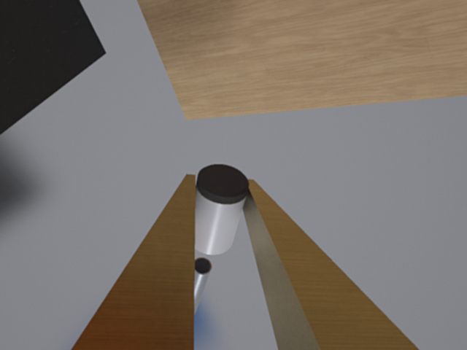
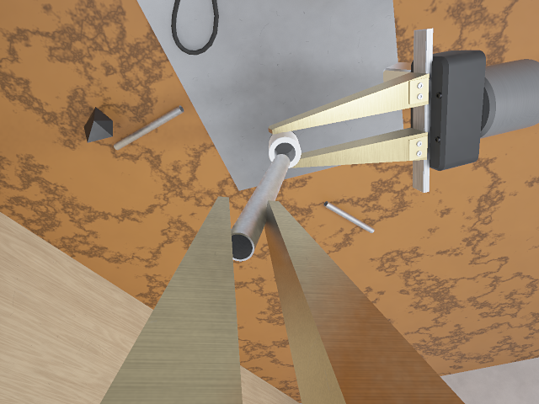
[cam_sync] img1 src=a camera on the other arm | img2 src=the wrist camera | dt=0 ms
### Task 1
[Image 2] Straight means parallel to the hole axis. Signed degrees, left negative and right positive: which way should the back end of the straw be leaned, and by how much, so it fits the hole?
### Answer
+8°
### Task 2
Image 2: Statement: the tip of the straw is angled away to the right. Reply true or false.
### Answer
true
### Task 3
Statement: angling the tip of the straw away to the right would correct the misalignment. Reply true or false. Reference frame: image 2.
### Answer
false
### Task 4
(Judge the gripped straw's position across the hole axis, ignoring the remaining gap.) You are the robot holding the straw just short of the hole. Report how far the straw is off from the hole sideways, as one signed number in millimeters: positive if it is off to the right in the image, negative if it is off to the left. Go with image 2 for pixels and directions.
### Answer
-3 mm
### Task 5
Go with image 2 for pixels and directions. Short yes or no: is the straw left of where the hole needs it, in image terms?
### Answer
Yes
